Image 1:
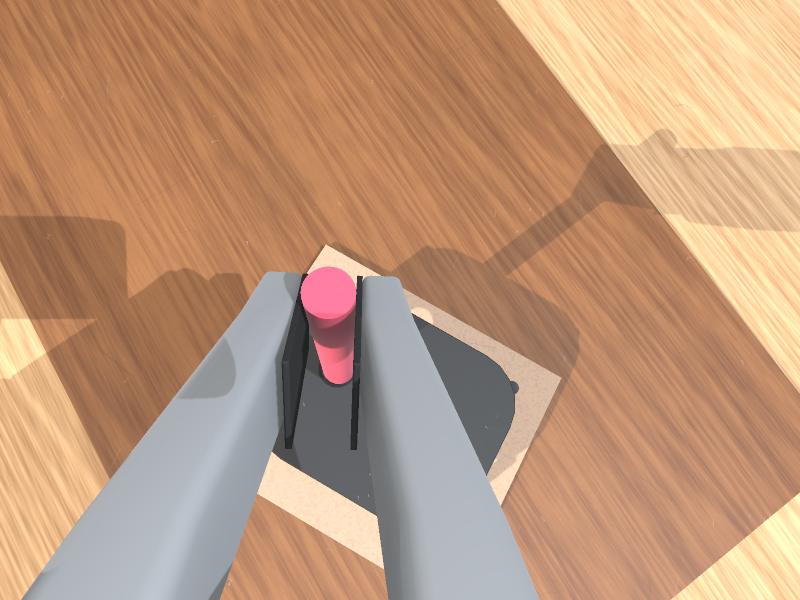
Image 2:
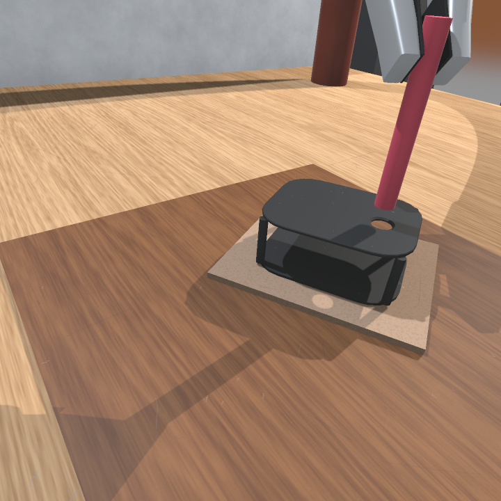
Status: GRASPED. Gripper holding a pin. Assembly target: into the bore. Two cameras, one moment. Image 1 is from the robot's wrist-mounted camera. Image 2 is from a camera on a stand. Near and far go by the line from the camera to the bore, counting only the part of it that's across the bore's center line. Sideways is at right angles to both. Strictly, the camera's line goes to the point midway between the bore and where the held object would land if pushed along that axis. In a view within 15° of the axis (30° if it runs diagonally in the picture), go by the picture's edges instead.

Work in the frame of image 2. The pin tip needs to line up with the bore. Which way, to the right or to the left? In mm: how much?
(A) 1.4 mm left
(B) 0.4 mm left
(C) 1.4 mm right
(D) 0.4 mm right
C
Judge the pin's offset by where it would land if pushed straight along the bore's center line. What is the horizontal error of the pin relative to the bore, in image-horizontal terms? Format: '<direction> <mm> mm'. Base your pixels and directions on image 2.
left 1.4 mm
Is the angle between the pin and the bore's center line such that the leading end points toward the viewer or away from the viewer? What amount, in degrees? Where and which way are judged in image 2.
0.5 degrees away
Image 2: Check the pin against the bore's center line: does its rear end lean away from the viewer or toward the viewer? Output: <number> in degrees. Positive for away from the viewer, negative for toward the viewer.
-0.5
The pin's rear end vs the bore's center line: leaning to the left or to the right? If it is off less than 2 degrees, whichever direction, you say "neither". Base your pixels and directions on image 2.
neither
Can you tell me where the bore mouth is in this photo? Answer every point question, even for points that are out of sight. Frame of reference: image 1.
[337, 368]
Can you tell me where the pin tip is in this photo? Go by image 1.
[338, 368]
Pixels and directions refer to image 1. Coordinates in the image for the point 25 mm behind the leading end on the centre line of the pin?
[336, 353]
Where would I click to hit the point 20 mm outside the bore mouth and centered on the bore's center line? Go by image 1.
[335, 358]
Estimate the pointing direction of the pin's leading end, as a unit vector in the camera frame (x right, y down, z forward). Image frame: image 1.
[-0.10, 0.28, 0.96]
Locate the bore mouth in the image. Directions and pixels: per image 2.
[382, 223]
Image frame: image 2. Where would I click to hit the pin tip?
[384, 205]
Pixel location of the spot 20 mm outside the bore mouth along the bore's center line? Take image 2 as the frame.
[392, 189]
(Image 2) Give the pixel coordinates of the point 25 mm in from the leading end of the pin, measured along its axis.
[397, 160]
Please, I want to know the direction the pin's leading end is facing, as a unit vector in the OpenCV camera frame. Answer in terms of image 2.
[-0.06, 0.82, 0.58]
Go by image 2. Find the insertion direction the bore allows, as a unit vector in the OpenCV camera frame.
[-0.06, 0.82, 0.57]
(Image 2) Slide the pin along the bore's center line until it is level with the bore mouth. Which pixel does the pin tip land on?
[379, 221]
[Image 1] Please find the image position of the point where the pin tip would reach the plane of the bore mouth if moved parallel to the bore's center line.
[339, 372]
